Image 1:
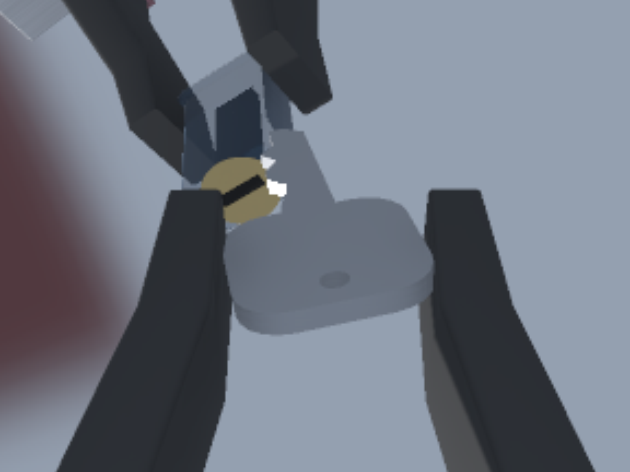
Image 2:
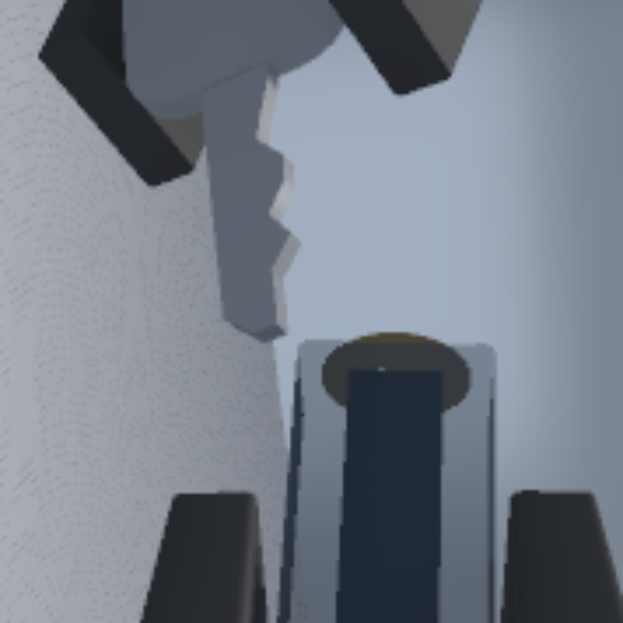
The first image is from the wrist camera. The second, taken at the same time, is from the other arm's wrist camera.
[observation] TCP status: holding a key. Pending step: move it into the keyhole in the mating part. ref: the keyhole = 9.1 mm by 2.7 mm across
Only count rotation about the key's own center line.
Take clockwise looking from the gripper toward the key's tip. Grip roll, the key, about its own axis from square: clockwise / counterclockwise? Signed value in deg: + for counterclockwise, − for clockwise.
7

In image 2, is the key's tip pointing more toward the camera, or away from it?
Toward
